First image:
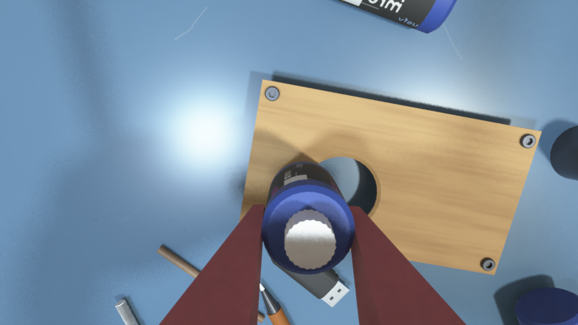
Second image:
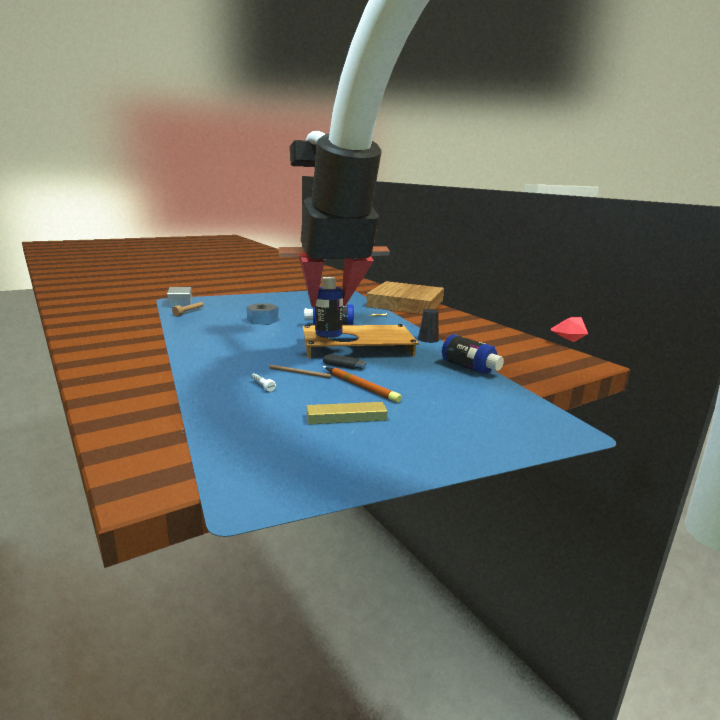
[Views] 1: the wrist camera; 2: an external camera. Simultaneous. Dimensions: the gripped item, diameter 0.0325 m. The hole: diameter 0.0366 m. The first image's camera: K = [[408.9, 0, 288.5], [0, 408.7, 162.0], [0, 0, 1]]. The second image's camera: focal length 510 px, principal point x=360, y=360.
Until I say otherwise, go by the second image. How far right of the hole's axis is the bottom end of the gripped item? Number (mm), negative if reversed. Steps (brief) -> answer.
Leading end at x=328, y=334, hole at x=343, y=336
Gap along the axis ≈ 3.5 mm
Pushed straight in, it lands at x=328, y=337
Its miss has a component of 14.5 px left
Scale that way ≈ 0.83 px/mm
Offset = 14.5 / 0.83 = 17.5 mm
So: -17.5
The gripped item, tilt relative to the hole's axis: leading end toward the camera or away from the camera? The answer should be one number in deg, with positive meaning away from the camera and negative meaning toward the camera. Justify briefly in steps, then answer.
If it were straight, the gripped item would be seen about 72° from end-on
It's seen about 76° from end-on
Its rear end leans 76 - 72 = 4° away from the camera, so its leading end points toward the camera
So: -4
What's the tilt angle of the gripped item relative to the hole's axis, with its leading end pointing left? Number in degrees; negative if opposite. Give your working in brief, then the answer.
Leading end at x=328, y=334
50 mm back along its center line: x=328, y=293
If it were straight, that would be at x=329, y=293
The difference has a component of 1.0 px left
At about 0.86 px/mm, that's 1.0 / 0.86 = 1.2 mm
Its rear end leans asin(1.2 / 50) = 1° that way, so its leading end points right
So: -1
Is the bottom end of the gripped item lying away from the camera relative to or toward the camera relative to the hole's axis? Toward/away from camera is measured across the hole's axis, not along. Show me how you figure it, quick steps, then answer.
The second image: leading end at x=328, y=334, hole at x=343, y=336
The first image: leading end at x=303, y=194, hole at x=339, y=193
Let g be the gap along the axis, d the offset away from the second image's camera, and s the offset to the right in the second image
s ≈ -17.4 mm
In the second image it looks 1.8 mm out along the axis: 0.95 g + 0.31 d = 1.8
In the first image it looks -6.0 mm out along the axis: 0.33 g - 0.73 d + 0.61 s = -6.0
Solving: g = 3.4 mm, d = -4.8 mm
So: toward
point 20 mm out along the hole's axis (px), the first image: x=345, y=207
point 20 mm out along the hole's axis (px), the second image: x=343, y=320
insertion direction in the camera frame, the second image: [-0.04, 0.94, 0.35]
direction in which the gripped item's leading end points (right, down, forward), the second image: [-0.02, 0.96, 0.28]
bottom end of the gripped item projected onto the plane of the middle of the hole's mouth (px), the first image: x=302, y=192
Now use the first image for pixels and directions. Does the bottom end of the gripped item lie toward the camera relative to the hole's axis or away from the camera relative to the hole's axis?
toward
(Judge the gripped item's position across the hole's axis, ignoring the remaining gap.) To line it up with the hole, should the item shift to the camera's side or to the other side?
the other side
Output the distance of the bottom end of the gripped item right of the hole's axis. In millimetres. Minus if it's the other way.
-17.2
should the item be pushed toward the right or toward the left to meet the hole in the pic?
toward the right
